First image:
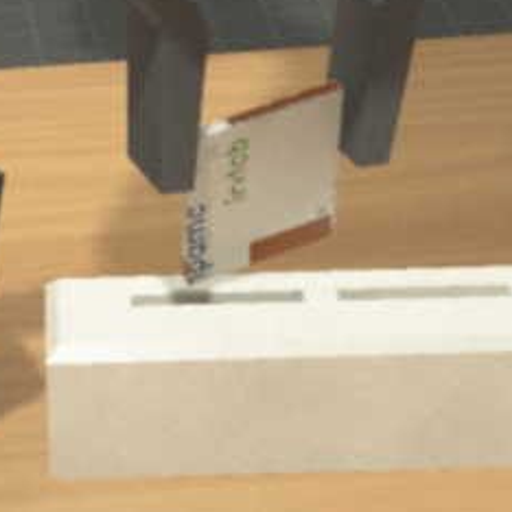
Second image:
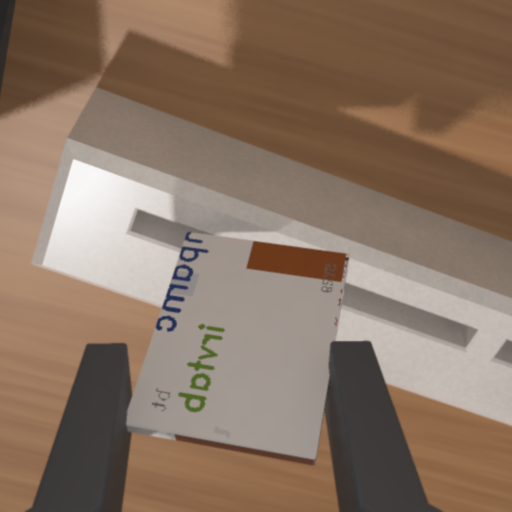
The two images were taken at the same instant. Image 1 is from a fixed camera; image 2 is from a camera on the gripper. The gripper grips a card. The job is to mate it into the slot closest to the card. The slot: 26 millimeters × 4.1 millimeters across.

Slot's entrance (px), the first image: (217, 296)
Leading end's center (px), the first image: (258, 256)
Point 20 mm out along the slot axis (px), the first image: (220, 177)
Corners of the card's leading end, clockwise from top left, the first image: (183, 277), (327, 226), (333, 236), (188, 287)
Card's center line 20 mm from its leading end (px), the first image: (260, 167)
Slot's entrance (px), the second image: (214, 250)
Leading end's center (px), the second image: (267, 246)
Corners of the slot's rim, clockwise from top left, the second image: (137, 210), (298, 267), (288, 287), (129, 232)
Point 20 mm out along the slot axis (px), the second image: (202, 330)
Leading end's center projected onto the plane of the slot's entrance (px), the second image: (267, 234)
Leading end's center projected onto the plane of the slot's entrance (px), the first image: (258, 276)

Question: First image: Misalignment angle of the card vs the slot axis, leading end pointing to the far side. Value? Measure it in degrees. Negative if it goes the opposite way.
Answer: 21

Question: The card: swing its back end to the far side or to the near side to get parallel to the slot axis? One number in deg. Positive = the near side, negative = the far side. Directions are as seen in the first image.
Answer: -21

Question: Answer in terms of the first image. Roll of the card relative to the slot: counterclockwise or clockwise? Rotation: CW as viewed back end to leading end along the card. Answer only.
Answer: Counterclockwise

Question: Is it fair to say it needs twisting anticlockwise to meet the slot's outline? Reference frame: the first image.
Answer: No

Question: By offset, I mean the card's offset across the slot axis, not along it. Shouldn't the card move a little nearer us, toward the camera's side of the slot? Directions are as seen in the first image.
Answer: Yes

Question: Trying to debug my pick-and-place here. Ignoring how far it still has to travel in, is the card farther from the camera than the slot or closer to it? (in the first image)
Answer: Farther
